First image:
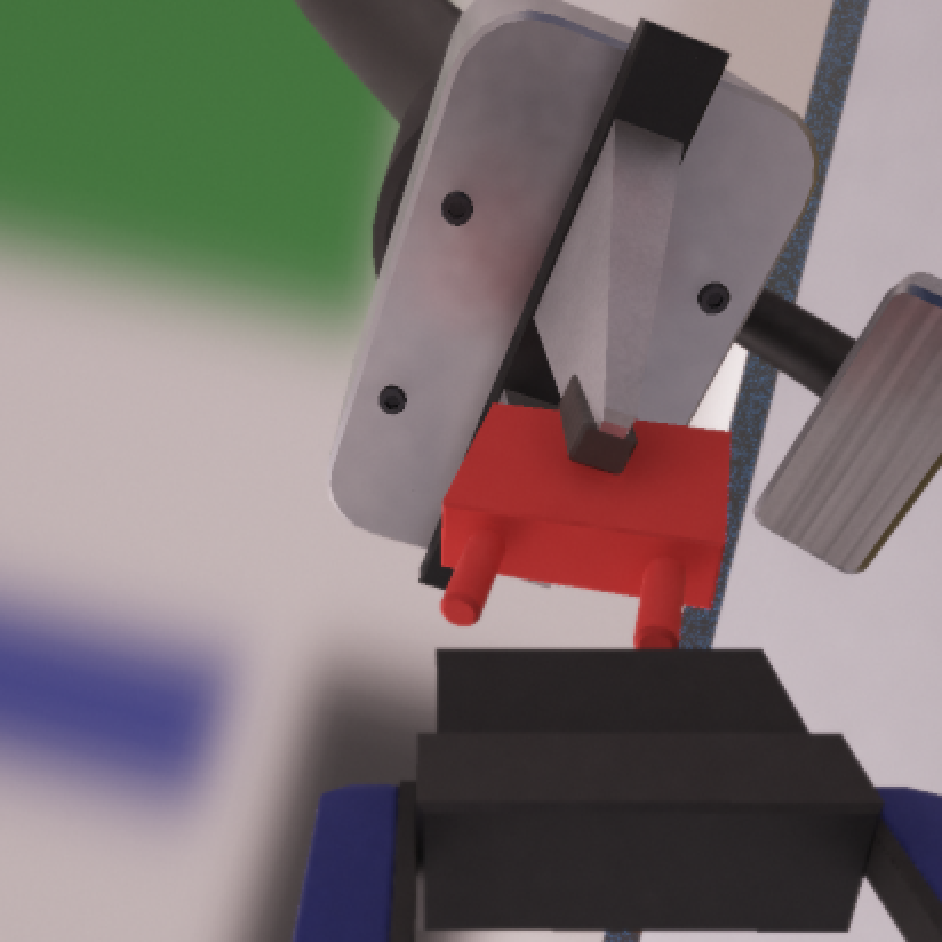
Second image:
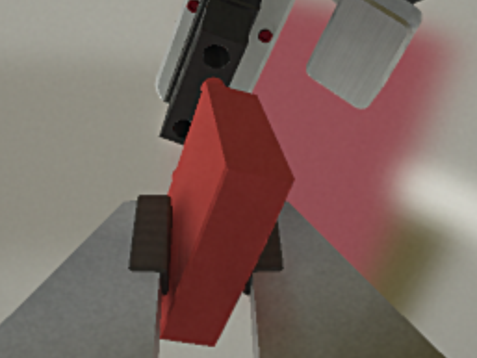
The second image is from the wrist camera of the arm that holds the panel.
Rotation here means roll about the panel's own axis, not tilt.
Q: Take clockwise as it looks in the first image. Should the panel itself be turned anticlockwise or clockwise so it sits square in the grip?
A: clockwise
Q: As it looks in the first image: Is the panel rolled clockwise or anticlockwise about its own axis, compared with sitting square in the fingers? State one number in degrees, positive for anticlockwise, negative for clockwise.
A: 18
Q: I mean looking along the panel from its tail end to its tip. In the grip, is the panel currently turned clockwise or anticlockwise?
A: clockwise
